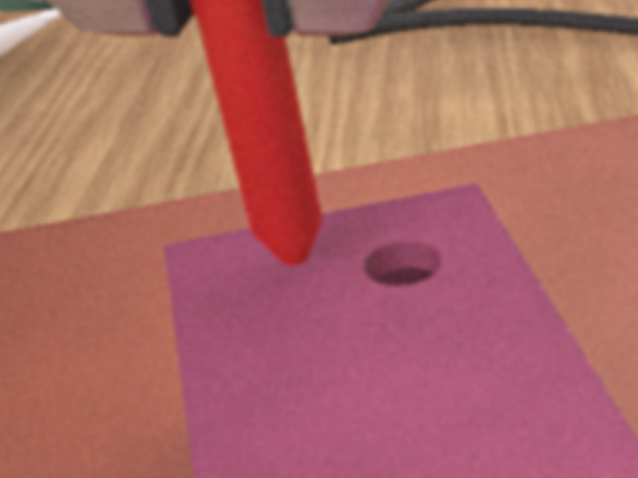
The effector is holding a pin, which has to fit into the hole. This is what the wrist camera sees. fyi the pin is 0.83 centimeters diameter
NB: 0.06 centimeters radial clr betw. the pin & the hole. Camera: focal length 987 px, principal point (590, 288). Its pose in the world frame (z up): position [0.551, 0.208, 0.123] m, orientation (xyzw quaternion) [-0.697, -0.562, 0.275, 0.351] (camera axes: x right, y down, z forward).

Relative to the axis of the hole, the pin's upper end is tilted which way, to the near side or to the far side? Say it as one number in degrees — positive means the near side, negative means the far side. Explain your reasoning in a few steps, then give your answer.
Lower end at (295, 258)
30 mm back along its center line: (238, 12)
If it were straight, that would be at (244, 13)
The difference has a component of 1.8 px to the far side
At about 3.66 px/mm, that's 1.8 / 3.66 = 0.5 mm
Its upper end leans asin(0.5 / 30) = 1° that way, so its lower end points to the near side
Answer: -1
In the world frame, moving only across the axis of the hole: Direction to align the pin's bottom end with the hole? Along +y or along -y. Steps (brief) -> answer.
Move right ≈ 12.2 mm, along [-0.06, 1.00, 0.00]
Move to the far side ≈ -2.0 mm, along [-1.00, -0.06, 0.00]
y: 12.2 × 1.0 + -2.0 × -0.06 = 12.3 mm
Answer: +y
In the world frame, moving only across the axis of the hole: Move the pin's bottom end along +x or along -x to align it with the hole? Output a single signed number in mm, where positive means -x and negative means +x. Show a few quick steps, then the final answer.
Move right ≈ 12.2 mm, along [-0.06, 1.00, 0.00]
Move to the far side ≈ -2.0 mm, along [-1.00, -0.06, 0.00]
x: 12.2 × -0.06 + -2.0 × -1.0 = 1.3 mm
Answer: -1.3
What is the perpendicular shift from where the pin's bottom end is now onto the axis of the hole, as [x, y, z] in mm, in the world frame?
[1.2, 12.4, 0.0]
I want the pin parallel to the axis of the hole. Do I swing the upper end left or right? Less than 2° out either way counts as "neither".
neither
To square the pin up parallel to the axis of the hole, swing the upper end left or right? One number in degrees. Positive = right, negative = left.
1
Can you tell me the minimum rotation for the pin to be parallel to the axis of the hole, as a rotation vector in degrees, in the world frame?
[-1, 1, 0]
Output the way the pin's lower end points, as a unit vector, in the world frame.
[0.01, 0.02, -1.00]
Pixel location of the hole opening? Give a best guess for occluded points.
(402, 262)
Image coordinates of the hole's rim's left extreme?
(363, 268)
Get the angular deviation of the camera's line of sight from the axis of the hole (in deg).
55°
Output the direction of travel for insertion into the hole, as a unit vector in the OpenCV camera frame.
[-0.01, 0.80, 0.60]
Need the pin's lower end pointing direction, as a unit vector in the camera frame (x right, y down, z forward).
[0.01, 0.80, 0.59]
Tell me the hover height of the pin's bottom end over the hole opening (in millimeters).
1.6 mm
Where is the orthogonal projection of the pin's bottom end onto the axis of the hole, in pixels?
(401, 252)
